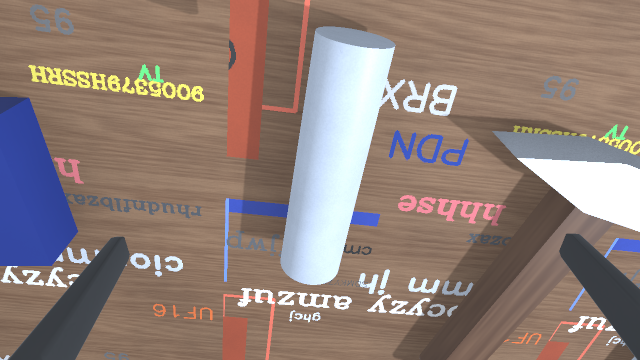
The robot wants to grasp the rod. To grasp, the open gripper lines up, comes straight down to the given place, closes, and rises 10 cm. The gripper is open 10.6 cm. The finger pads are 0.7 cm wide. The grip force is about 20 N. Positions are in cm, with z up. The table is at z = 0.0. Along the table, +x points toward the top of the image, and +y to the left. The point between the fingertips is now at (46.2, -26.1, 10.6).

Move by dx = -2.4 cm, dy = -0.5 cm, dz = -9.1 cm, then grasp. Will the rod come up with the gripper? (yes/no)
yes

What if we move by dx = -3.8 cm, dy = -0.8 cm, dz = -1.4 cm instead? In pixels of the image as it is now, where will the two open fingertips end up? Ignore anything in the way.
(200, 308) and (528, 304)

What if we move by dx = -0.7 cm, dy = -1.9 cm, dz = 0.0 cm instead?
(211, 267) and (628, 263)

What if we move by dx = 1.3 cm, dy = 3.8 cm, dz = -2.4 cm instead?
(10, 154) and (396, 153)

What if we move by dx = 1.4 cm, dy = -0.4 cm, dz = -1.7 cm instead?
(154, 160) and (557, 159)
